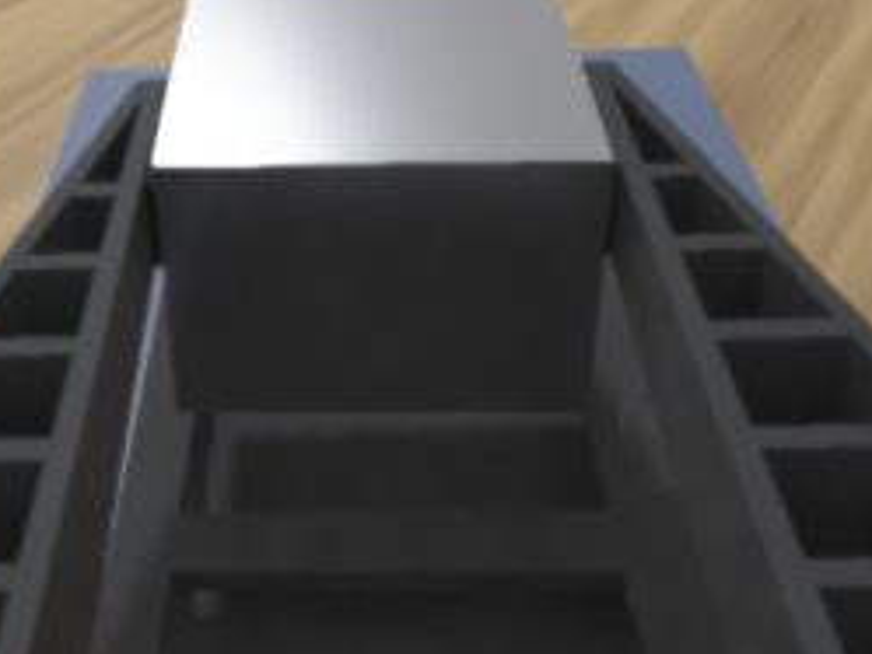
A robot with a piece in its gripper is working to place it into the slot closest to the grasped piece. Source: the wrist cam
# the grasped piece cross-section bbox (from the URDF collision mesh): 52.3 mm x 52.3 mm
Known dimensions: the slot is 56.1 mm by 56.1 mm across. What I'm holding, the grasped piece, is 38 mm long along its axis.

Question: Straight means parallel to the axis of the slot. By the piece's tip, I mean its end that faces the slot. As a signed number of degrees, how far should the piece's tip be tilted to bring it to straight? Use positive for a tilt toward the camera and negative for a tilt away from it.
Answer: +2°
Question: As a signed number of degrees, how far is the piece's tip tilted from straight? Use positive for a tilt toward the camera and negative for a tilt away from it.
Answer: -2°
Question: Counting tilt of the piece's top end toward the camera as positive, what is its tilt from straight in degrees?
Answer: 2°
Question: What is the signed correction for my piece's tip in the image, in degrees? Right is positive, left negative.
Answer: 2°
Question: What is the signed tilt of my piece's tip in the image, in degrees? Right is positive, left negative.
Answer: -2°
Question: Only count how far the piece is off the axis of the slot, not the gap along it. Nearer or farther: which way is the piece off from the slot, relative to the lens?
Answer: Farther
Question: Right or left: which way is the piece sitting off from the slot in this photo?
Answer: left
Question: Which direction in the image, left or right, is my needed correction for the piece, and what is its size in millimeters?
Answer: Right, 1.3 mm
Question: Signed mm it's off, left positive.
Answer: 1.3 mm
